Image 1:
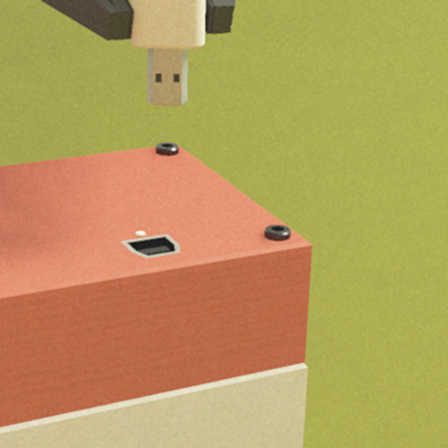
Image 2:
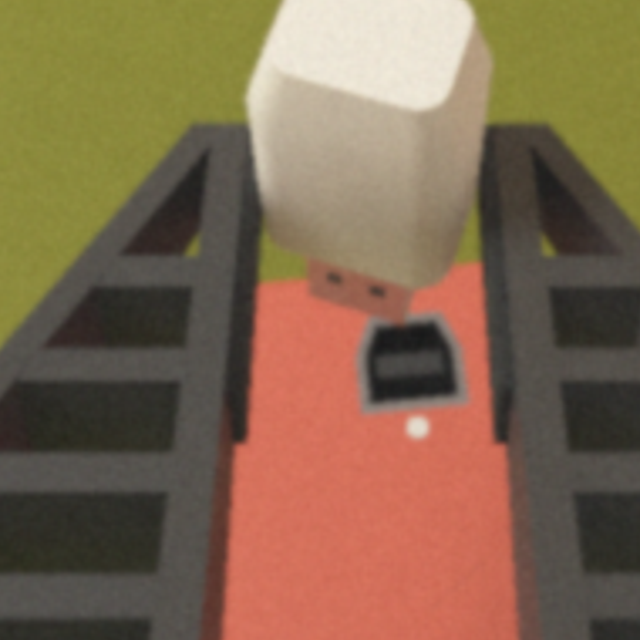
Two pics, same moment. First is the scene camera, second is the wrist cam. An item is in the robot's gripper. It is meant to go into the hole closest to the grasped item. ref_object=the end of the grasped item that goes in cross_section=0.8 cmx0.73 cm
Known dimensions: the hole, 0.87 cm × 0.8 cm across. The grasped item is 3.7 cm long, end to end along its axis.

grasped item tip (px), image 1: [167, 100]
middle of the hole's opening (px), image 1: [153, 246]
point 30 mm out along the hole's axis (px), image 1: [155, 107]
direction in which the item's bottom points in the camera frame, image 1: [-0.04, 0.91, 0.40]
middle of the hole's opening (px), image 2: [409, 361]
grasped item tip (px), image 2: [370, 271]
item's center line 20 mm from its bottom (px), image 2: [370, 160]
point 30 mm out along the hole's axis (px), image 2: [415, 229]
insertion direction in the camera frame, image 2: [0.00, 0.52, 0.85]
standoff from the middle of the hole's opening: 30 mm
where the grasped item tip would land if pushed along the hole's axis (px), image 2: [371, 398]
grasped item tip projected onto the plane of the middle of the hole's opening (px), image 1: [165, 237]
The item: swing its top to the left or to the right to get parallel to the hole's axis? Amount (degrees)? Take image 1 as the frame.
0.6 deg right
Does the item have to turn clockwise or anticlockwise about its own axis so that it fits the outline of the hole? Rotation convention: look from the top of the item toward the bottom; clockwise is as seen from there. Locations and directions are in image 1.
anticlockwise
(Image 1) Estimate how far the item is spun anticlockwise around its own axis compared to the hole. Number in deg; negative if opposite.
-23.8
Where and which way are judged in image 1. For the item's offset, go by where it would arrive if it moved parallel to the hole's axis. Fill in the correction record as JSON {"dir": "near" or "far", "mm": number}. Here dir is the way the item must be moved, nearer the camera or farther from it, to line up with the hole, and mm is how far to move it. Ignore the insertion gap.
{"dir": "near", "mm": 5}
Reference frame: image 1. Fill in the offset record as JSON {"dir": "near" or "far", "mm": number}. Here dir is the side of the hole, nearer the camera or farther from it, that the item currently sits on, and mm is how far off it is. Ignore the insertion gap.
{"dir": "far", "mm": 5}
